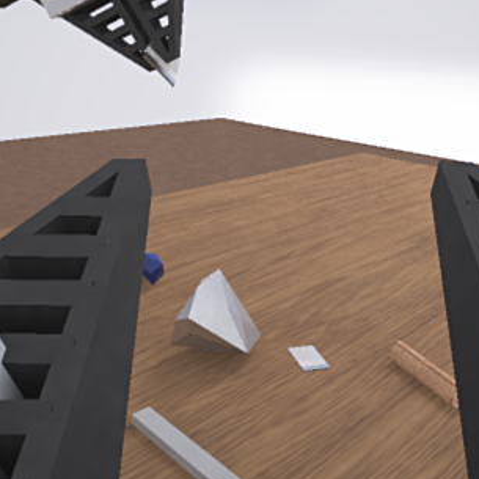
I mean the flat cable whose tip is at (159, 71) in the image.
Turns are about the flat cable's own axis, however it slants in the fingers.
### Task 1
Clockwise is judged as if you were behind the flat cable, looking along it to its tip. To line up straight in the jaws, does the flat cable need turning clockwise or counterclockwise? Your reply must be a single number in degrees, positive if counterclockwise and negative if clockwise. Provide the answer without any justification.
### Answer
12

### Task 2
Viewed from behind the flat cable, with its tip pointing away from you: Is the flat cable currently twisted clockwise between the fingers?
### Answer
Yes

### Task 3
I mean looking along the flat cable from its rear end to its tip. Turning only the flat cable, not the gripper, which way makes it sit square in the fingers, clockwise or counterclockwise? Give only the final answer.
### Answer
Counterclockwise

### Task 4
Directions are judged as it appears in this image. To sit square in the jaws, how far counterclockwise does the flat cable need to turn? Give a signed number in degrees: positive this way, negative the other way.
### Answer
-12
